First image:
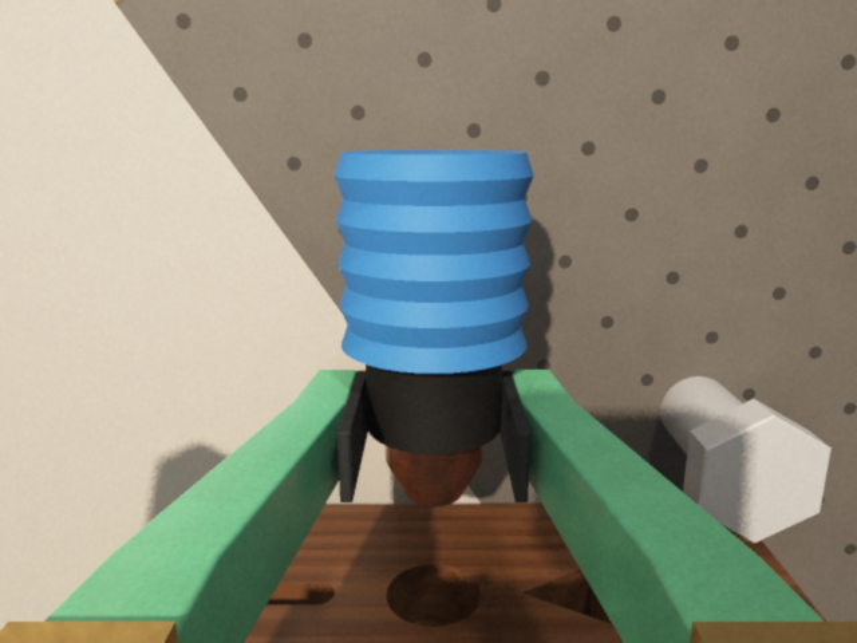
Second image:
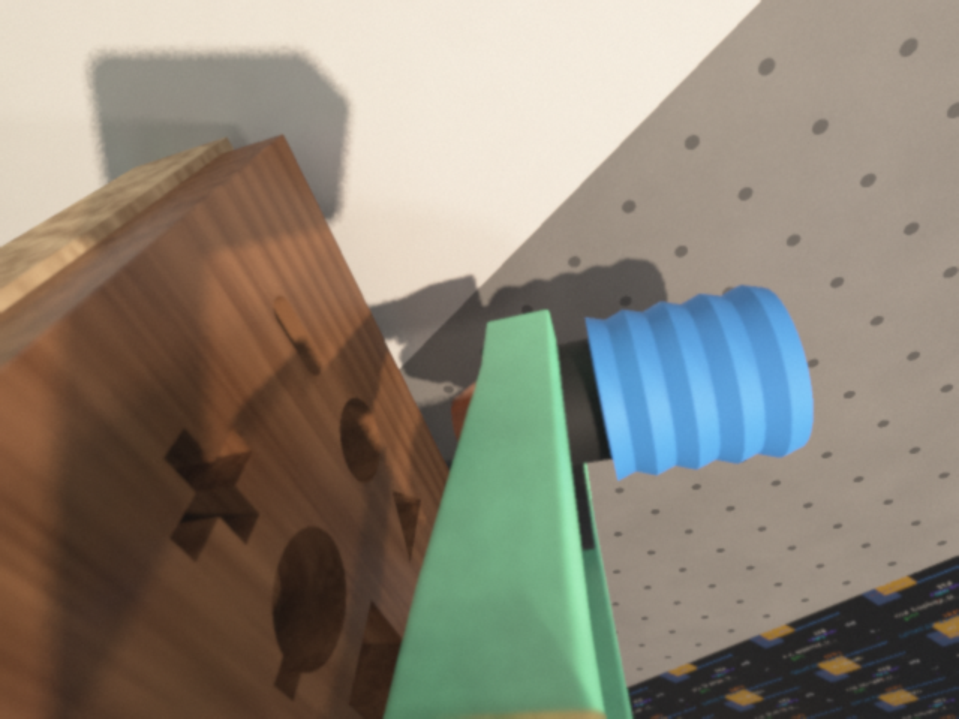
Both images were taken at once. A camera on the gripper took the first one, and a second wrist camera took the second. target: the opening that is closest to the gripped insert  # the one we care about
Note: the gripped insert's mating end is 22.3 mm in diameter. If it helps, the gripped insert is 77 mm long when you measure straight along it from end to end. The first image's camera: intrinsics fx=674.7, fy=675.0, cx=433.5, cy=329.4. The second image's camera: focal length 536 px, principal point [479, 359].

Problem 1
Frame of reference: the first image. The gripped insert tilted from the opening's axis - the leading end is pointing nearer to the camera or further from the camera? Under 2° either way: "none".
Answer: none
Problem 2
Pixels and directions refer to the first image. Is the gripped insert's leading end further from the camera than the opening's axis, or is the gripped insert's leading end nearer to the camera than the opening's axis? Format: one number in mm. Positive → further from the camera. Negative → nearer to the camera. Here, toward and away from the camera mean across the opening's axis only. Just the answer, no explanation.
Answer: 0.0
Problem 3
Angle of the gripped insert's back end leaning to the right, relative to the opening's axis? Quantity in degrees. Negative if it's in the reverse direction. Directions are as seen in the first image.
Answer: 0
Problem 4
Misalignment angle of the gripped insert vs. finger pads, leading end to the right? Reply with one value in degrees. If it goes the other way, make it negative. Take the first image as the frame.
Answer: 0
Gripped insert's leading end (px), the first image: [433, 491]
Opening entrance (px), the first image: [433, 593]
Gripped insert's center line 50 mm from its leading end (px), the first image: [433, 281]
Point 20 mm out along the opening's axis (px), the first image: [433, 521]
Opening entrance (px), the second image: [361, 439]
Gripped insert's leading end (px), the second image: [459, 422]
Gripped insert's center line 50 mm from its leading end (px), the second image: [657, 387]
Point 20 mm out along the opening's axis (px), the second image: [430, 427]
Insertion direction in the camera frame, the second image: [-0.96, 0.20, 0.21]
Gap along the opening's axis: 27.8 mm
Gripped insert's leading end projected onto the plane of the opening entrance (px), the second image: [361, 440]
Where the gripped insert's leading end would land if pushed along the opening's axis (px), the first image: [434, 593]
